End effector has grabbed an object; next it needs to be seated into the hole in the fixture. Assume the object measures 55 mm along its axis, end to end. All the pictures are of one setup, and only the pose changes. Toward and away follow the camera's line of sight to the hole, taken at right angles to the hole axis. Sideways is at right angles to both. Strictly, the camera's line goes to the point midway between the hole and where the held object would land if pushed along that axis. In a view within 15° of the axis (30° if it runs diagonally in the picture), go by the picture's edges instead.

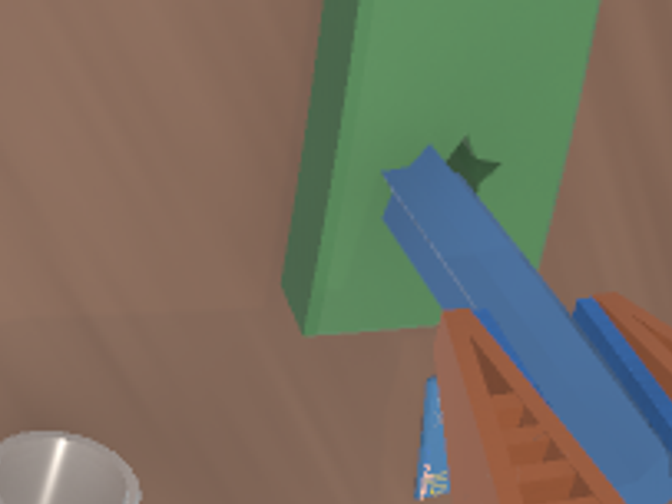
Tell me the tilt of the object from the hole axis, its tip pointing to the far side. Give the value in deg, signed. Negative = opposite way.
-2

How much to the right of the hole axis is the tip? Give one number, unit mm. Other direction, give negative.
-4.3

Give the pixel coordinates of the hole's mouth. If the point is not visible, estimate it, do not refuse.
(457, 180)

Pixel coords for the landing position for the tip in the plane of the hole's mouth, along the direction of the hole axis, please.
(415, 183)

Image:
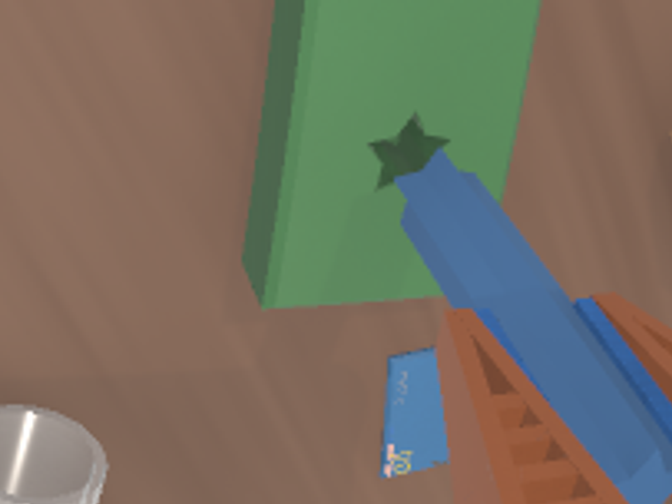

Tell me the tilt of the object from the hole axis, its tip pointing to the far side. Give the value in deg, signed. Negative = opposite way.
0

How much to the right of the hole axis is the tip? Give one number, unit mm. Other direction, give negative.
0.0

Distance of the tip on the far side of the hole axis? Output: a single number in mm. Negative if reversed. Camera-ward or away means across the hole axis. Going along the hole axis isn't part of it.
0.0

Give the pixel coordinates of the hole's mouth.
(408, 155)

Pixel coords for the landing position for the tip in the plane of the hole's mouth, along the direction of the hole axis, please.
(408, 155)

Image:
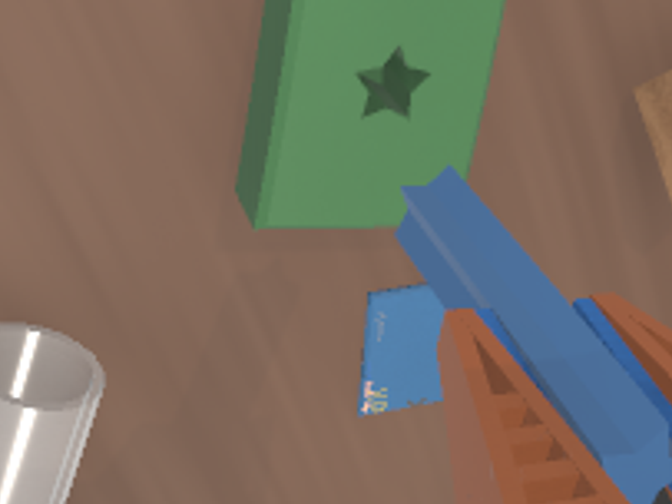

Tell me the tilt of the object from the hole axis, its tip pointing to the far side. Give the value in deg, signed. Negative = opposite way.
3

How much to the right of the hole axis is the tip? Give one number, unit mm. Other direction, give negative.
-5.3

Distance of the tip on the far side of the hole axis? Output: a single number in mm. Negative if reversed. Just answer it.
0.9

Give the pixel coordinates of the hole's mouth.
(392, 86)

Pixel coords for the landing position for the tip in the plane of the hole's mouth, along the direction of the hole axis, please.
(364, 115)

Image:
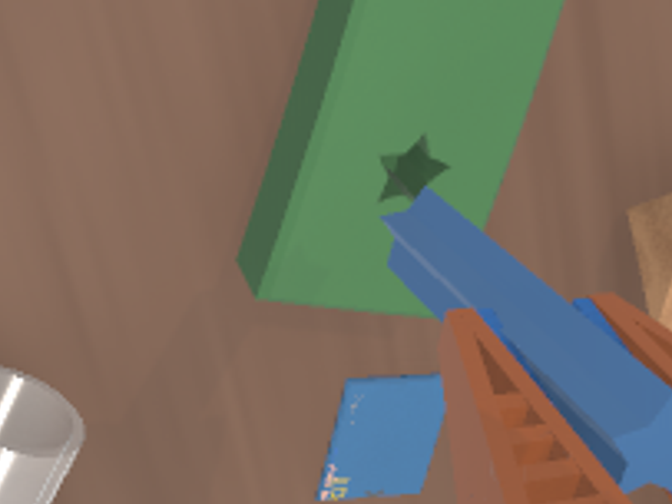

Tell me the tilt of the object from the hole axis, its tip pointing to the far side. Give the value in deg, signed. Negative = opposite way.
5

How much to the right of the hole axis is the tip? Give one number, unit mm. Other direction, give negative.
-3.8

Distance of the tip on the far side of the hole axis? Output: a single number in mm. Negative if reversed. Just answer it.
-8.5

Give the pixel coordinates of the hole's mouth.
(411, 173)

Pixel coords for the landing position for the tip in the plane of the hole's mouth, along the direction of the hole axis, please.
(357, 151)

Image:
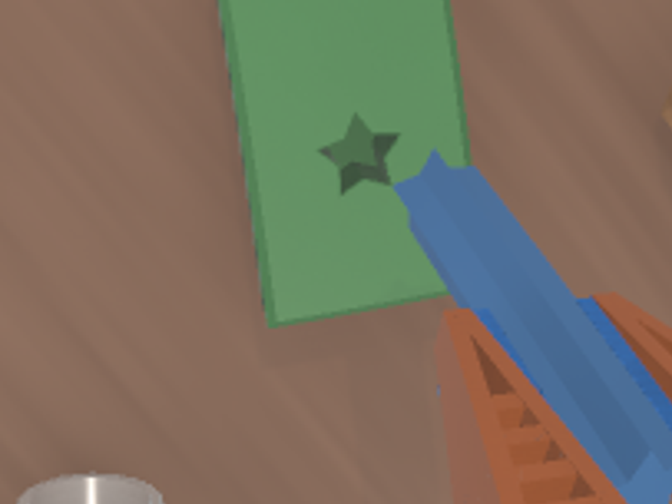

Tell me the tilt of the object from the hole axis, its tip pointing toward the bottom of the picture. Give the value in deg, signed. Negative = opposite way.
-17

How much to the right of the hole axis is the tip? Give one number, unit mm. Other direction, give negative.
5.2

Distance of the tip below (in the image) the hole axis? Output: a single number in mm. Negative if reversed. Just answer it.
-1.1

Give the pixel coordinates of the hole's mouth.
(361, 155)

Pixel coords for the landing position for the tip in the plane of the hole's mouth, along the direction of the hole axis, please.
(398, 147)

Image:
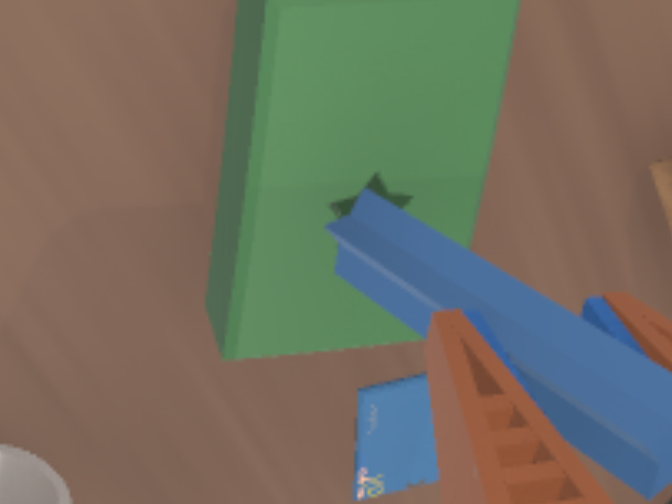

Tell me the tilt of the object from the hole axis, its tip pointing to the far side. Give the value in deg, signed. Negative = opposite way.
4

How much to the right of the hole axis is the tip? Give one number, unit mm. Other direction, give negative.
-2.0

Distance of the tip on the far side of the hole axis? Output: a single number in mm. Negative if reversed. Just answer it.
-1.5

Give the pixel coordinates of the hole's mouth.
(370, 213)

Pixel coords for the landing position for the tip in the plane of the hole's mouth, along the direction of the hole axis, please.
(351, 213)

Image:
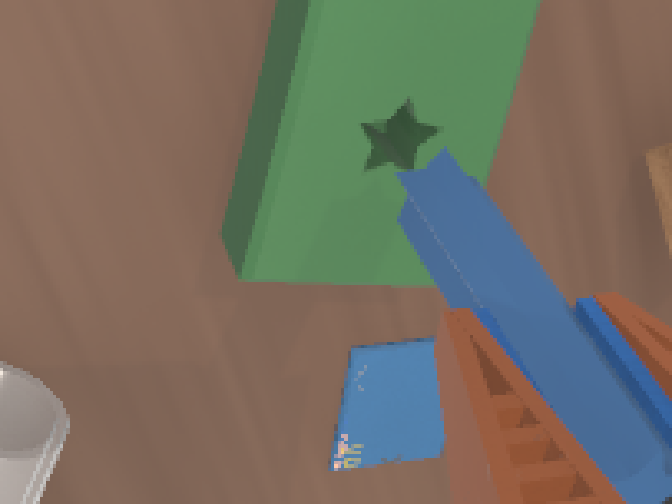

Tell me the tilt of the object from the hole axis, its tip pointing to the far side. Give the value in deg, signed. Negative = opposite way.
0

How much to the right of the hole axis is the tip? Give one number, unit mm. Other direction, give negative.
0.0

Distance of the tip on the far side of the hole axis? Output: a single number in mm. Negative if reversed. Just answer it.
0.0

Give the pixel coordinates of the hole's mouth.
(398, 140)

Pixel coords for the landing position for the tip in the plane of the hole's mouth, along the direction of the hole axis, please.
(398, 140)
